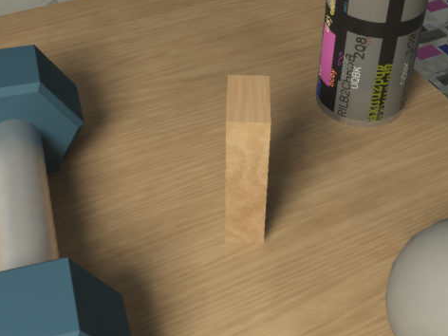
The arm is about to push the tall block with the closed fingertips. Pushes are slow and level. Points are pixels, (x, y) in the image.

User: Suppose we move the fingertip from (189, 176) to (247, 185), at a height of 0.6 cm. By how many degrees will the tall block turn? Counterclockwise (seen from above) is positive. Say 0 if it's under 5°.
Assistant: -38
